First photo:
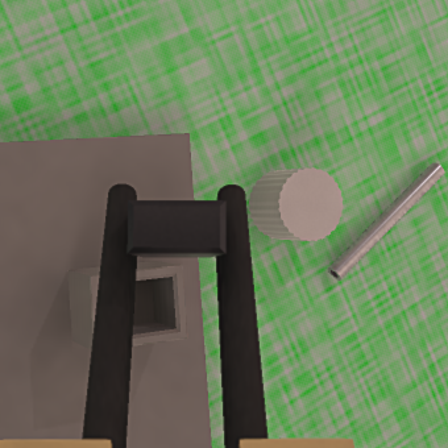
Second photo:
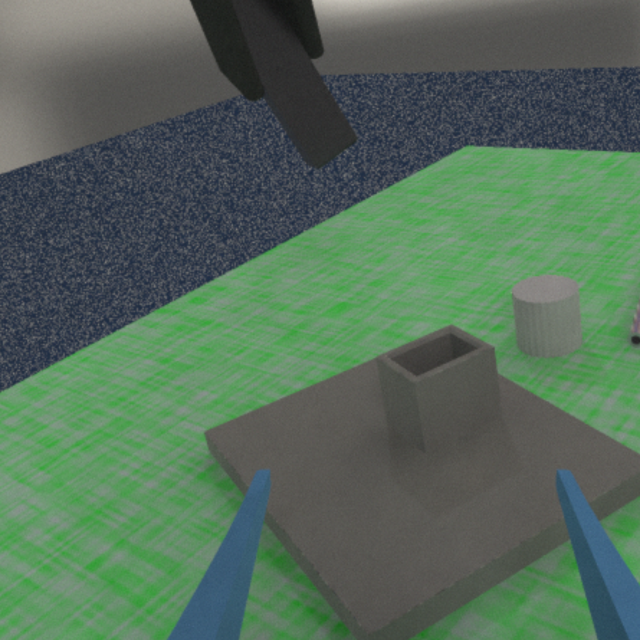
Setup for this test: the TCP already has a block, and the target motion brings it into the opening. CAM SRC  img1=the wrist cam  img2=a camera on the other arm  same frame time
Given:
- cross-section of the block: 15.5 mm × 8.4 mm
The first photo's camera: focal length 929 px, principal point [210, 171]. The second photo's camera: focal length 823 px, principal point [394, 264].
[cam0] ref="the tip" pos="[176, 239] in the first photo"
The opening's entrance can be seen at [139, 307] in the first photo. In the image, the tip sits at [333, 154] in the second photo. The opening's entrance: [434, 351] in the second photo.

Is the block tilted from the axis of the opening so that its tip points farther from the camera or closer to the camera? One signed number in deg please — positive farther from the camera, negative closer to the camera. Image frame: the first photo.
21
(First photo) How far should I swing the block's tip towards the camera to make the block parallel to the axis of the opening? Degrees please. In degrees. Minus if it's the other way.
21
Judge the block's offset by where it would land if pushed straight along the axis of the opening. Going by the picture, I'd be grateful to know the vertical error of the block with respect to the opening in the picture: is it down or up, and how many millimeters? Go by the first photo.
Up, 19 mm
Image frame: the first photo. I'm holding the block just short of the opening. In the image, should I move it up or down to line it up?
down
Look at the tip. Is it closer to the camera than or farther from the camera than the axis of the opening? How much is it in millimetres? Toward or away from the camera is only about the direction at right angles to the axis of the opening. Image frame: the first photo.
closer, 17 mm
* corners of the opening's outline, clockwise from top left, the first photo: [100, 285], [173, 276], [177, 329], [104, 339]
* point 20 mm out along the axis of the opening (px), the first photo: [163, 314]
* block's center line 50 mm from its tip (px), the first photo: [176, 231]
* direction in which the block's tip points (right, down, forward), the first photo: [-0.04, 0.10, 0.99]
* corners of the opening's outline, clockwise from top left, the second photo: [389, 355], [449, 329], [479, 346], [417, 374]
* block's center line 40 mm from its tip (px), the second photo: [259, 35]
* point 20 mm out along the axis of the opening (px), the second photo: [425, 292]
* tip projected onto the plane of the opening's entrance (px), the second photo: [367, 339]
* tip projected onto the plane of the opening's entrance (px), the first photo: [99, 233]
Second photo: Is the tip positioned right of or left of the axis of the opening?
left
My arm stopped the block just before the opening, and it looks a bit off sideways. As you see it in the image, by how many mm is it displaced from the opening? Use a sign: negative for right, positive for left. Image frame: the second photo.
+20 mm
